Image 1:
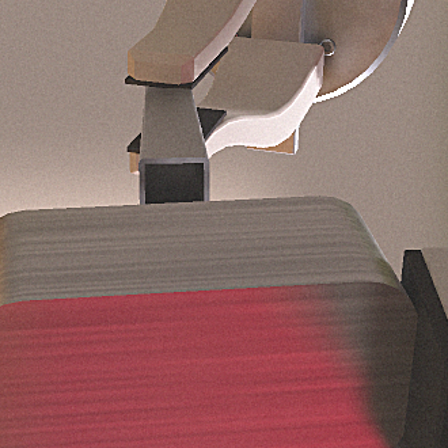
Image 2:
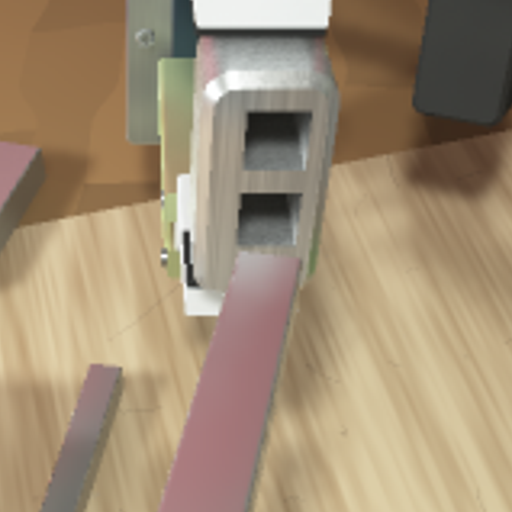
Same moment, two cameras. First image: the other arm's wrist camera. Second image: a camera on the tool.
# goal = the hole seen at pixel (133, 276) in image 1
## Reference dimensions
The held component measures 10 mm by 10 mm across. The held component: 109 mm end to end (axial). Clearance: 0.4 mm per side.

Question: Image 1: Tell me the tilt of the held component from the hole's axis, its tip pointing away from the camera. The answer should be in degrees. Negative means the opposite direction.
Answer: -14
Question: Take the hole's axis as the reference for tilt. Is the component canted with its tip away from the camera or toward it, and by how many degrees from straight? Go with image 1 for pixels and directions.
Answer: Tip toward the camera, 14°
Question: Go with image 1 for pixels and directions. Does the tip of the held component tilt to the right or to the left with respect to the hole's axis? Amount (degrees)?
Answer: 3° left
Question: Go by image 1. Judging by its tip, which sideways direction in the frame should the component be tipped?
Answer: Right
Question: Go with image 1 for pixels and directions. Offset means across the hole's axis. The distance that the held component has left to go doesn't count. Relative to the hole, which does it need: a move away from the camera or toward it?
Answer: toward
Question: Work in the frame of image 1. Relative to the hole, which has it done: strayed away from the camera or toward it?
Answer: away
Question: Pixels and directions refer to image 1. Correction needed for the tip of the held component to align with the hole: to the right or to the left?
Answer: Left
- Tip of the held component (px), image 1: (174, 192)
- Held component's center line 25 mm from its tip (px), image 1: (172, 161)
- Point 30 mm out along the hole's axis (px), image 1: (117, 172)
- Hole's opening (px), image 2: (268, 220)
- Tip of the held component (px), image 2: (267, 283)
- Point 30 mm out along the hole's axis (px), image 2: (285, 324)
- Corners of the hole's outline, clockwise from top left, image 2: (240, 193), (302, 193), (295, 245), (236, 245)
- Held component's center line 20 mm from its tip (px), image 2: (248, 354)
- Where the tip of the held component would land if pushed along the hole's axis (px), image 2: (252, 179)
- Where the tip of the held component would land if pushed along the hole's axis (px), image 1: (202, 299)
